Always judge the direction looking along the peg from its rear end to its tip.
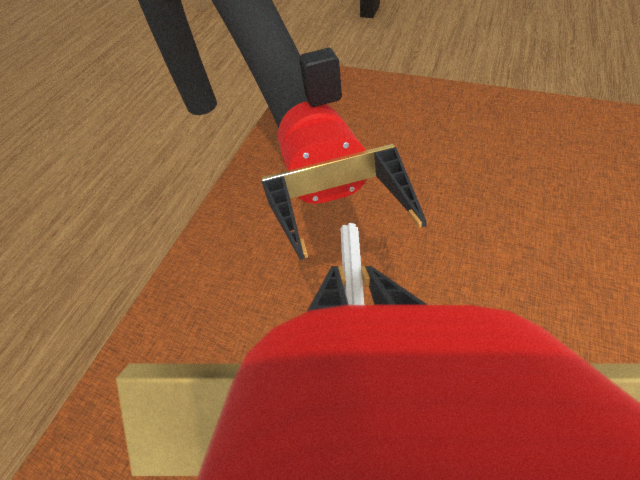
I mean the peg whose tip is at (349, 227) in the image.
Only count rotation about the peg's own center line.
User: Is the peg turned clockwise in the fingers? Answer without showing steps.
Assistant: yes
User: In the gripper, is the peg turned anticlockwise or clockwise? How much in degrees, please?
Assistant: clockwise, 17°
